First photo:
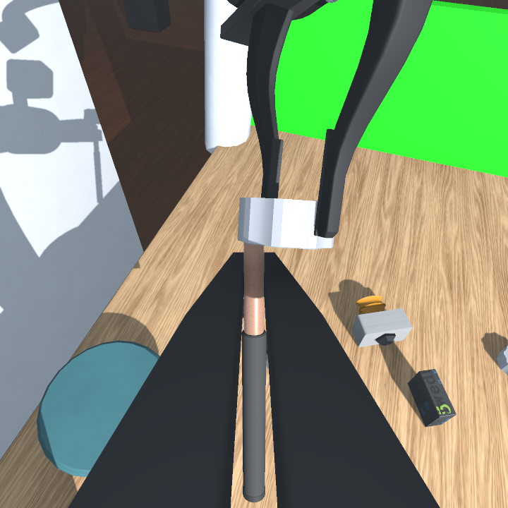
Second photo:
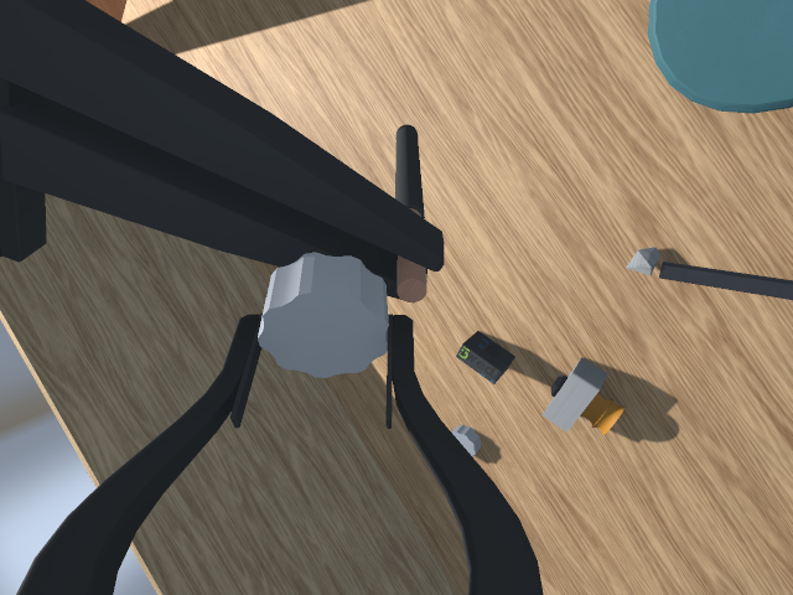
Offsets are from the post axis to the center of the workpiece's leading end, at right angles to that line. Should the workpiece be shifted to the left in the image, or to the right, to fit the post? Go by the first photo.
It should be shifted to the left.
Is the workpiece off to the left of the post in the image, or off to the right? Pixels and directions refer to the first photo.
It's off to the right.
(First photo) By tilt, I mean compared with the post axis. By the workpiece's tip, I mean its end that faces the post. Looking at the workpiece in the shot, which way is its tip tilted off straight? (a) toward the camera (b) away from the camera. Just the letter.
a
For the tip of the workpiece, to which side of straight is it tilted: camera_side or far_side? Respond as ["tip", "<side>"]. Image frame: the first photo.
["tip", "camera_side"]
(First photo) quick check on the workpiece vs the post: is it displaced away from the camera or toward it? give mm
toward the camera, 20 mm
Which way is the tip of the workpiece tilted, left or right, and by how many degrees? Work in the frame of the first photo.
Left, 3.4 degrees
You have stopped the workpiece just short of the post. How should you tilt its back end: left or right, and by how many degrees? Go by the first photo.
Left, 3.4°
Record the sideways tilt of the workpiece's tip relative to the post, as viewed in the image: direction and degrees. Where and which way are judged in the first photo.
Left, 3.4°
